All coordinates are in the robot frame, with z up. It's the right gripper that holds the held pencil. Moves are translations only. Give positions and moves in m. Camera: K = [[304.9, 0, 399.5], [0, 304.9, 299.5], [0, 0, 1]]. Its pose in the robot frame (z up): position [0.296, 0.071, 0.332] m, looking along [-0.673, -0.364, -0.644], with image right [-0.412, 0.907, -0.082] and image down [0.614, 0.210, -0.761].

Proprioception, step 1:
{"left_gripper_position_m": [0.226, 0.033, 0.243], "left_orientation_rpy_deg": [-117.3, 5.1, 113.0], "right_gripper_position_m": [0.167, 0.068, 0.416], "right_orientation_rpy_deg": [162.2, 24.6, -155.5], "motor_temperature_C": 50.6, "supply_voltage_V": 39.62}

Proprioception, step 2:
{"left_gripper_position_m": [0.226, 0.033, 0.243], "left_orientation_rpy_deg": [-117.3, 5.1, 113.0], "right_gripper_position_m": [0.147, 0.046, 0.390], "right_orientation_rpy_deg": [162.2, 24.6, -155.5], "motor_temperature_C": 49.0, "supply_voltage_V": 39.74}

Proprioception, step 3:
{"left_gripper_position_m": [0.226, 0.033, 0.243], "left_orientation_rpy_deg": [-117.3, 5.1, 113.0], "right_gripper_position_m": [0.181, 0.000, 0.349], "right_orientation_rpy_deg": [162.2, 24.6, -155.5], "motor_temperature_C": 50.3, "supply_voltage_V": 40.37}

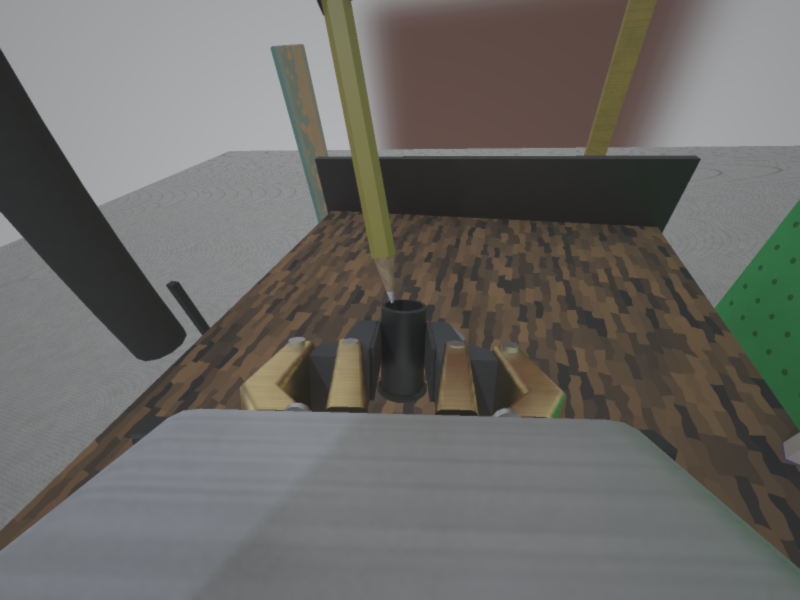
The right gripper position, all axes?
[0.181, 0.000, 0.349]
